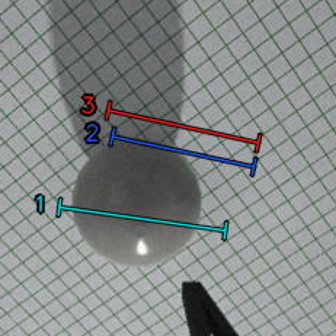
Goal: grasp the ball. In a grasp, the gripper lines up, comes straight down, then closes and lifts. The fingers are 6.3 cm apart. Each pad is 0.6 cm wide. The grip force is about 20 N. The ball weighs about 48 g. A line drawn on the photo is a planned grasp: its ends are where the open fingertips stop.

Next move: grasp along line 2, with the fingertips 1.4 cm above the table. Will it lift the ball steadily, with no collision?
No.
